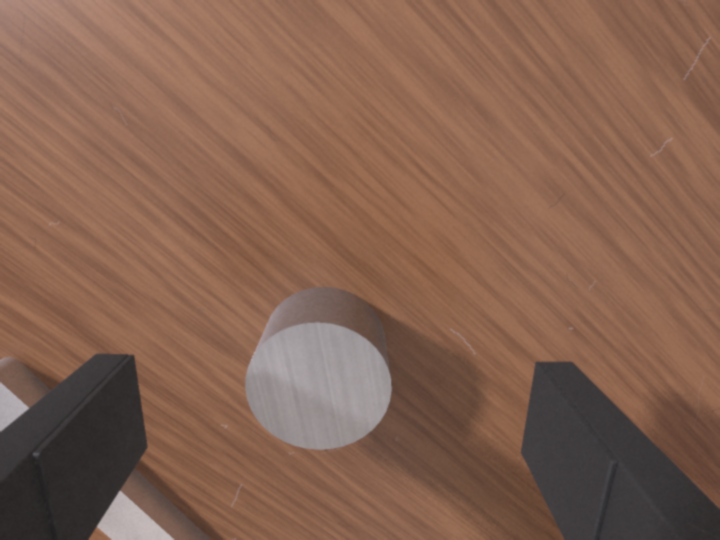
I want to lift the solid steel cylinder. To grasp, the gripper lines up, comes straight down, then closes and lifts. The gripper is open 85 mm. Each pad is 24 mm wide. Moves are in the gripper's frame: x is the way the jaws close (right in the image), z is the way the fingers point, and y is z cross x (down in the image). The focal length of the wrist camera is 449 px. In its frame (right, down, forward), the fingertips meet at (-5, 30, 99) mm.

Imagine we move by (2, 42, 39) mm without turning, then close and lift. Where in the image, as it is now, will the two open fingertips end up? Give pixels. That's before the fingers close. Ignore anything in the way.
(217, 441) and (472, 444)

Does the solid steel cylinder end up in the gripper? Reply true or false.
false
